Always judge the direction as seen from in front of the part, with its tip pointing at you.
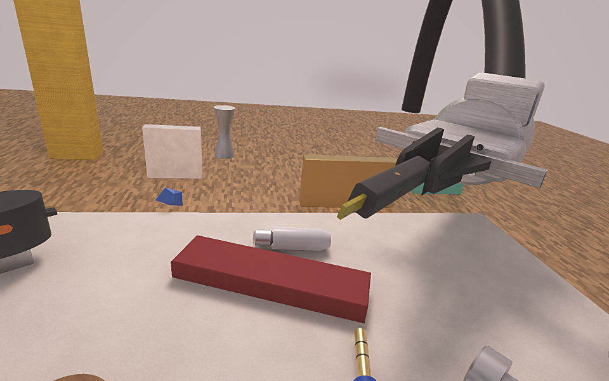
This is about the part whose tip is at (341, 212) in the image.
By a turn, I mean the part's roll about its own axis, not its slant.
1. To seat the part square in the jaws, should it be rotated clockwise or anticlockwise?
anticlockwise

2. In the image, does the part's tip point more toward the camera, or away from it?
toward
